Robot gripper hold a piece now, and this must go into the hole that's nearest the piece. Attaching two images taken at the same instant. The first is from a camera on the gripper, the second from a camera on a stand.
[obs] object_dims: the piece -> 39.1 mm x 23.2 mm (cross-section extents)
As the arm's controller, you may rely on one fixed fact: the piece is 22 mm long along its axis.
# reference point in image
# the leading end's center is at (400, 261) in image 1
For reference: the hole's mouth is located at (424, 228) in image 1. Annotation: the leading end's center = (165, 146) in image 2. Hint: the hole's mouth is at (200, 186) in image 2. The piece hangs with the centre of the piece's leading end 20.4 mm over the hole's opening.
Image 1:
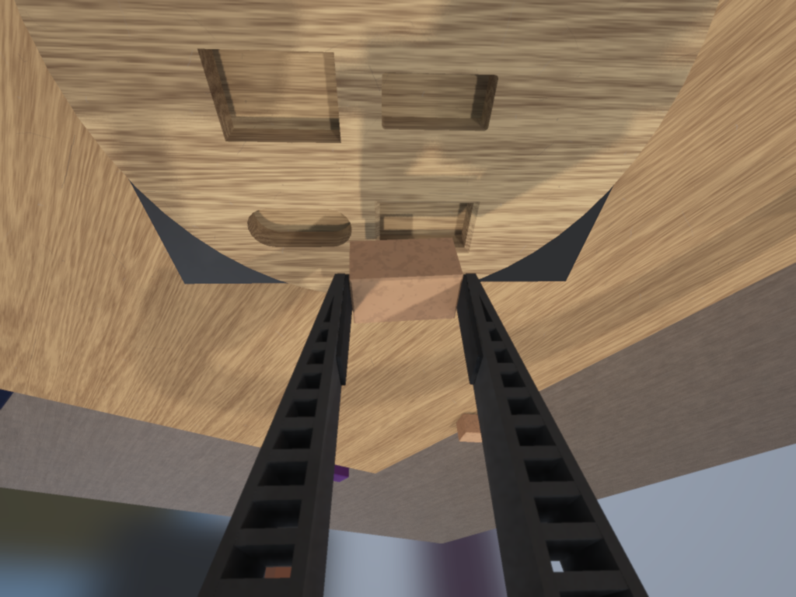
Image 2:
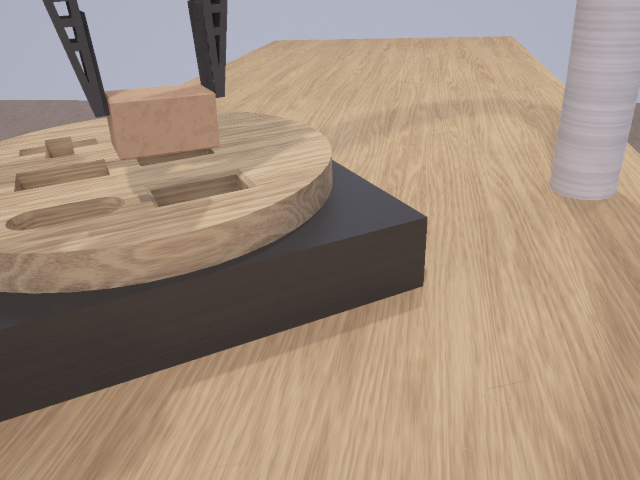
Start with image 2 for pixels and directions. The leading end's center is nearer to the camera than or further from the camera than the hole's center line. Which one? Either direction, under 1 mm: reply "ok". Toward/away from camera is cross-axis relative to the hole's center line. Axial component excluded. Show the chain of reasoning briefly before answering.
Image 2: leading end at (165, 146), hole at (200, 186)
Image 1: leading end at (400, 261), hole at (424, 228)
Let g be the gap along the axis, d the offset away from image 2's camera, and s the offset to the right in image 2
s ≈ -11.3 mm
In image 2 it looks 17.9 mm out along the axis: 0.94 g + 0.35 d + 0.01 s = 17.9
In image 1 it looks 11.1 mm out along the axis: 0.59 g - 0.75 d + 0.3 s = 11.1
Solving: g = 20.4 mm, d = -3.3 mm
So: nearer
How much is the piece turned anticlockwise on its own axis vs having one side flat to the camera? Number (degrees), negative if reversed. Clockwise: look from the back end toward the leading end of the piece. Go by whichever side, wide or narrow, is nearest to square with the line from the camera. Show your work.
Across its leading end, its midline runs from (117, 152) to (210, 140)
Square to the camera, that would run from (117, 150) to (212, 142)
So it's rolled about 10° anticlockwise
So: +10
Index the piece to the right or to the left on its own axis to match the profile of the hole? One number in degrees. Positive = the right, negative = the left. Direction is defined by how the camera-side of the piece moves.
-1
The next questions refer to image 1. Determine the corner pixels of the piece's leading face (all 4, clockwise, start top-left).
(351, 241), (449, 238), (443, 278), (355, 282)
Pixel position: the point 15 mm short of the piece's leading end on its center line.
(404, 287)
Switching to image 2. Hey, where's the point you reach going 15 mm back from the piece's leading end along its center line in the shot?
(160, 109)
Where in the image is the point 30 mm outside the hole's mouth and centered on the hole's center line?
(189, 118)
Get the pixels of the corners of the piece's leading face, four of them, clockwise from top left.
(114, 145), (203, 134), (217, 147), (121, 160)
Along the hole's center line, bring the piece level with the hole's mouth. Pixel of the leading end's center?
(174, 192)
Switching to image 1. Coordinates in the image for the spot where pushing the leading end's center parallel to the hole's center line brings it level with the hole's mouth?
(398, 231)
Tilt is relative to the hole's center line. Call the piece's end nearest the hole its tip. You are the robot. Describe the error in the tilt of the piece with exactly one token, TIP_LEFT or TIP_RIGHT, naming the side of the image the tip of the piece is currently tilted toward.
TIP_LEFT
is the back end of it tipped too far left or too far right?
right
